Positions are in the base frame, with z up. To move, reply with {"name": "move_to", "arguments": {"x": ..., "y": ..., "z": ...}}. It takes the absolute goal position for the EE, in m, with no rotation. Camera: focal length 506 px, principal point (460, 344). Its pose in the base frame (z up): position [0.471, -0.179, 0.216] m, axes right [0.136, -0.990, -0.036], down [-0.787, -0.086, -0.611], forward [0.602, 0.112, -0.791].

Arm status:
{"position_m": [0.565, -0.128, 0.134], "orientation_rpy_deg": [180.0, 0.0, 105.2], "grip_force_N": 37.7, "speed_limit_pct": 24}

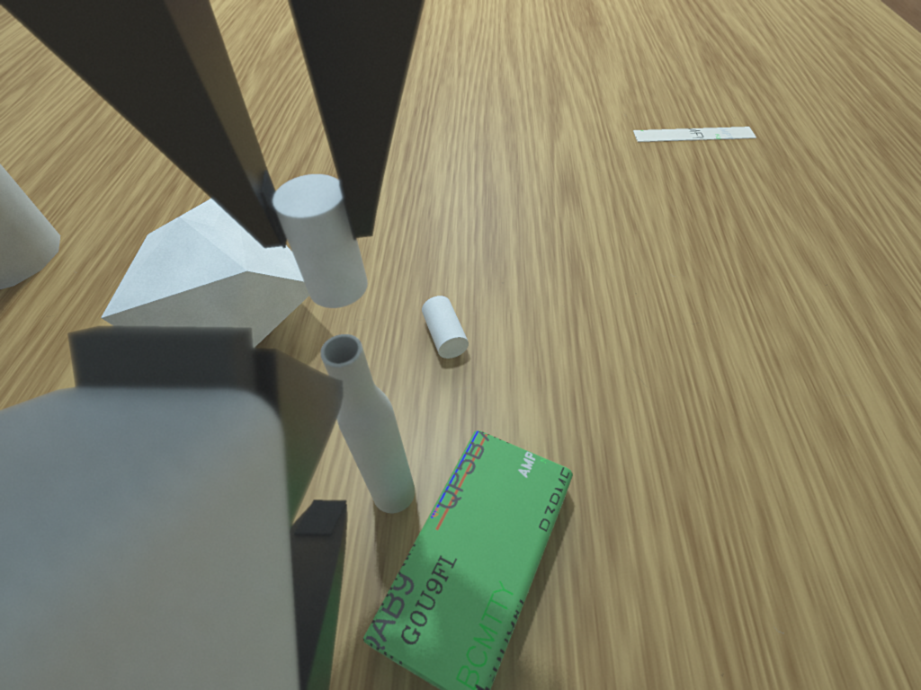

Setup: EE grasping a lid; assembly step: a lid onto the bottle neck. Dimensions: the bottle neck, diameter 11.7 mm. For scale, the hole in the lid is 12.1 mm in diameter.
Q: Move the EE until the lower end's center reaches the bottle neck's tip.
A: {"name": "move_to", "arguments": {"x": 0.551, "y": -0.131, "z": 0.124}}

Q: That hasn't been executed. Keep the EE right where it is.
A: {"name": "move_to", "arguments": {"x": 0.565, "y": -0.128, "z": 0.134}}
